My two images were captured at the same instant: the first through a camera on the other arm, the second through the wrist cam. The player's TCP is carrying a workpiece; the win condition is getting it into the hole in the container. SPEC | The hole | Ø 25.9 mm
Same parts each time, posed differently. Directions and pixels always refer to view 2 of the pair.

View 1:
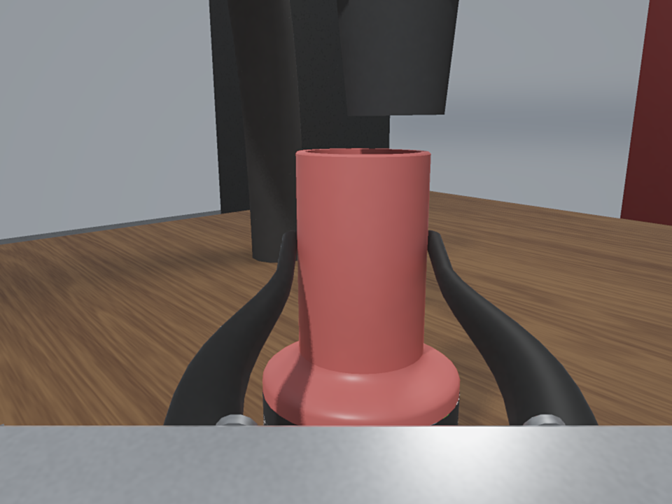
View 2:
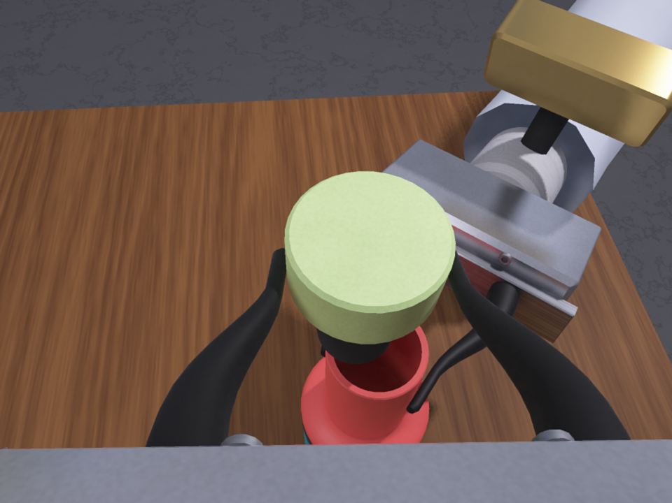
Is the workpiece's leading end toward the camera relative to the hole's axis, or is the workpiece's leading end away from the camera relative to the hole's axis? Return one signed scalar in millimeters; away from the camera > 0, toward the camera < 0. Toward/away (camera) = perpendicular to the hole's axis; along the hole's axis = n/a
+1.6

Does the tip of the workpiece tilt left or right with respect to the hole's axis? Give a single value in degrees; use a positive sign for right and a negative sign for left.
-1

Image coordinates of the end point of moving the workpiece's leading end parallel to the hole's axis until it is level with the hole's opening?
x=353, y=338

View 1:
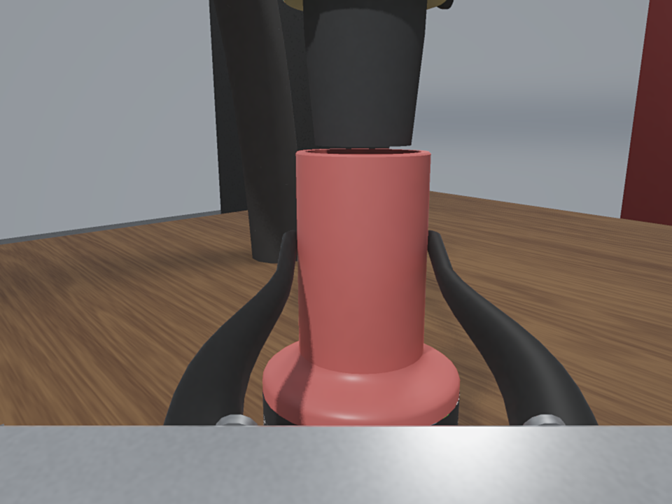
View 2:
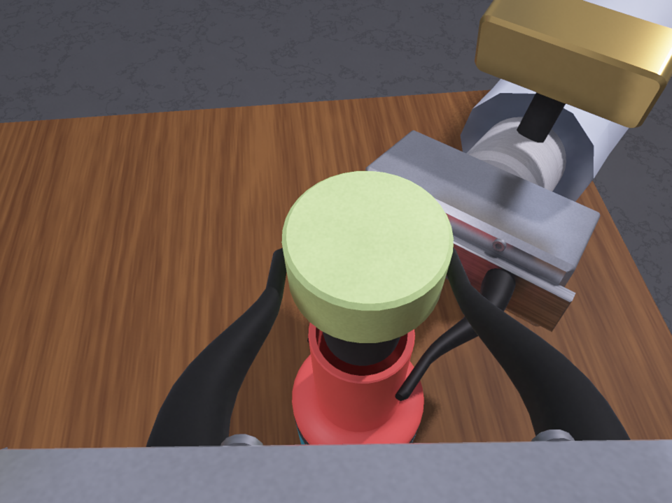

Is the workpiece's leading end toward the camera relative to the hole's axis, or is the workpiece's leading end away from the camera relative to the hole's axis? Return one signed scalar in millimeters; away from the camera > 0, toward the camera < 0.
0.0

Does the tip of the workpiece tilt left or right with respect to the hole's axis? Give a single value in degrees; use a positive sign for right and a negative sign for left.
0

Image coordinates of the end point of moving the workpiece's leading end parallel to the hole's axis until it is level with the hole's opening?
x=361, y=331

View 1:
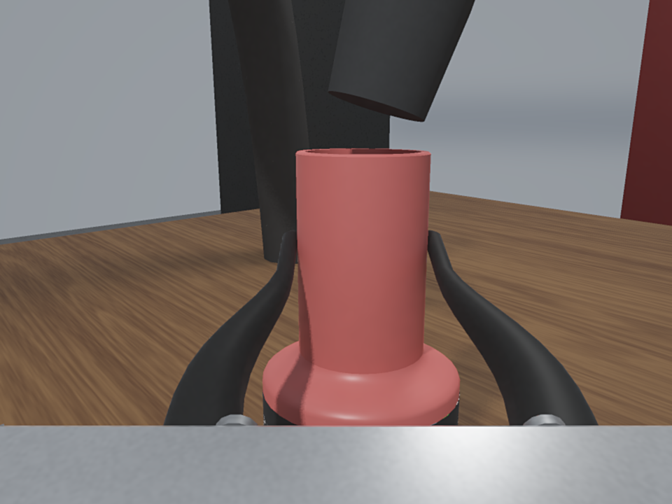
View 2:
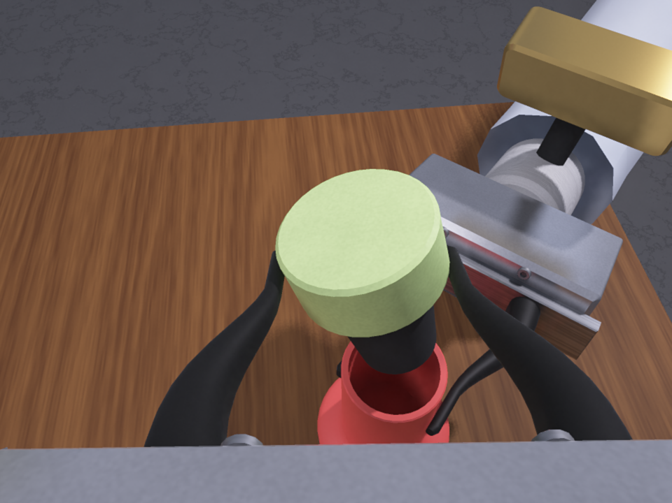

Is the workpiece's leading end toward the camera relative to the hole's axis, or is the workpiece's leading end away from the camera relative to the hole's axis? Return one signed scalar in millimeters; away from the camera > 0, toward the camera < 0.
+4.9

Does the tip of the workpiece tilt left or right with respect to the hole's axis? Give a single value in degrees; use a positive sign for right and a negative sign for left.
+17

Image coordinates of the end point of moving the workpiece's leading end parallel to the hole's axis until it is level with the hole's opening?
x=394, y=352

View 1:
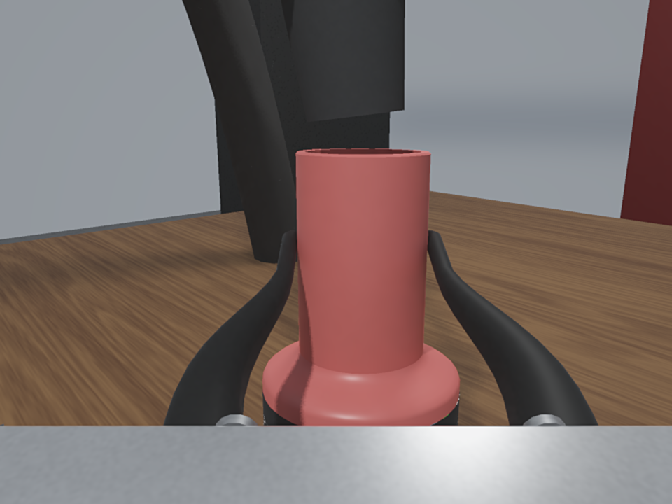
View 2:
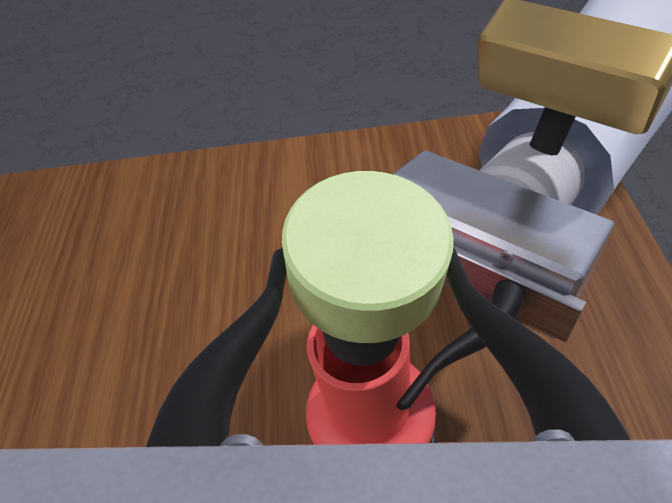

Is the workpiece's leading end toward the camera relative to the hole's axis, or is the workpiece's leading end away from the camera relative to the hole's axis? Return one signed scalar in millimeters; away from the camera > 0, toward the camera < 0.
-0.7

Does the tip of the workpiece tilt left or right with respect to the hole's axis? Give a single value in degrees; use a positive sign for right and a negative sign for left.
-5

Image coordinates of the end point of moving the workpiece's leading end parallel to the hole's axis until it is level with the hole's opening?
x=363, y=342

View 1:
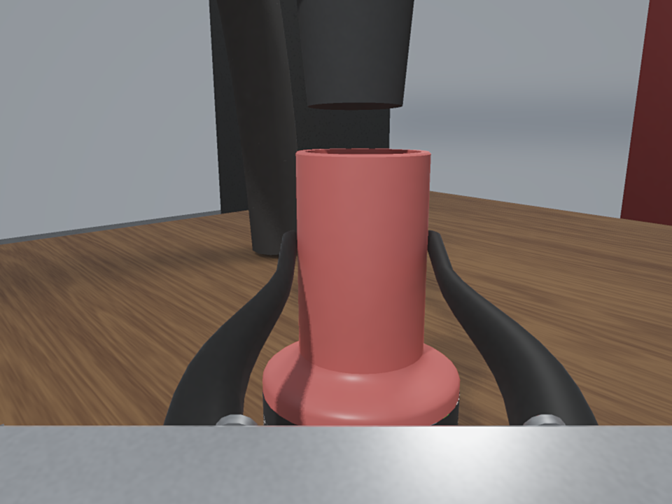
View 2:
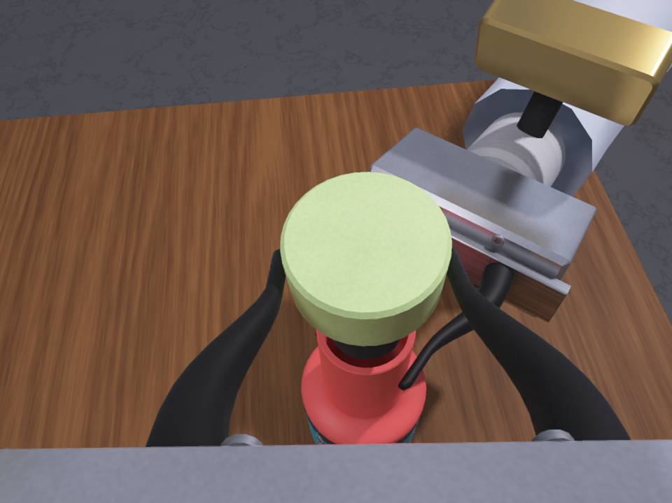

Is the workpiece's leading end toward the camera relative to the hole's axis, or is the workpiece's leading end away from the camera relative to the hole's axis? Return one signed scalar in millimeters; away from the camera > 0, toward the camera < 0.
-3.3

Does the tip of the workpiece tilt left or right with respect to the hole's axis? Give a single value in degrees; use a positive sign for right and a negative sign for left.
+1

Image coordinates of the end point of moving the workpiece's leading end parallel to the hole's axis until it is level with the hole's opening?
x=365, y=336
